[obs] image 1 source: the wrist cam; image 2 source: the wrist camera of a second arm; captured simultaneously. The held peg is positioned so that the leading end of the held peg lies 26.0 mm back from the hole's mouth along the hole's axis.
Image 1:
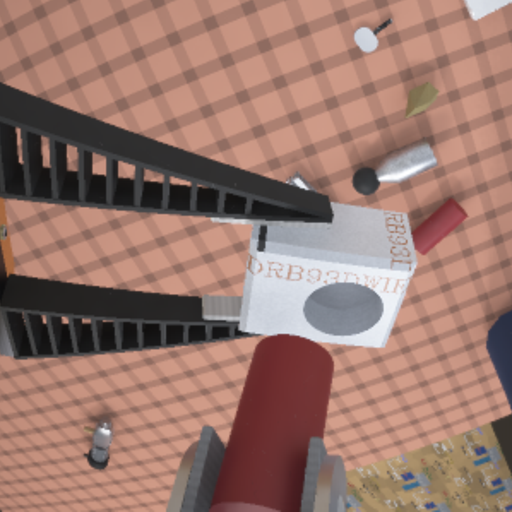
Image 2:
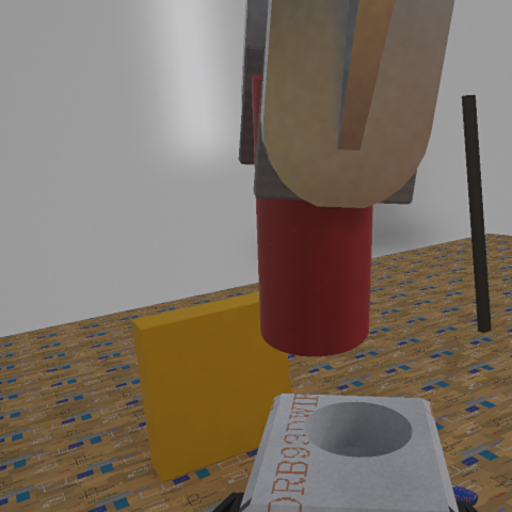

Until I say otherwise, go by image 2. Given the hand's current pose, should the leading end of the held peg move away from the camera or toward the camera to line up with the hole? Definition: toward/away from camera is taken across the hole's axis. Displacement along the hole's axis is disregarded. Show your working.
Image 2: tip at (315, 327), hole at (357, 427)
Image 1: tip at (293, 361), hole at (343, 310)
Let g be the gap along the axis, d the offset away from image 2's camera, and s the offset to the right in image 2
s ≈ -8.4 mm
In image 2 it looks 15.8 mm out along the axis: 0.88 g + 0.48 d + 0.02 s = 15.8
In image 1 it looks -12.3 mm across the axis (right is positive): 0.98 d - 0.22 s = -12.3
Solving: g = 26.0 mm, d = -14.4 mm
Final answer: Away
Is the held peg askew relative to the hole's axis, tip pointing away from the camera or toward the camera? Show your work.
Tip at (315, 327)
20 mm back along its center line: (314, 217)
If it were straight, that would be at (316, 212)
The difference has a component of 3.1 px toward the camera
At about 0.93 px/mm, that's 3.1 / 0.93 = 3.3 mm
Its rear end leans asin(3.3 / 20) = 9° that way, so its tip points away from the camera
Final answer: Away
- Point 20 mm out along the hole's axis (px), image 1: (348, 367)
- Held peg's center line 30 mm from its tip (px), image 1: (269, 472)
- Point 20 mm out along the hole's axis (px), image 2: (360, 333)
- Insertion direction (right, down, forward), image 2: [-0.02, 0.99, 0.16]
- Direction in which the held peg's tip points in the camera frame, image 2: [-0.01, 0.95, 0.32]
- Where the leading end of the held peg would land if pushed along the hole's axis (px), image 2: (313, 466)
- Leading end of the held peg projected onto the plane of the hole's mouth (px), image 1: (295, 283)
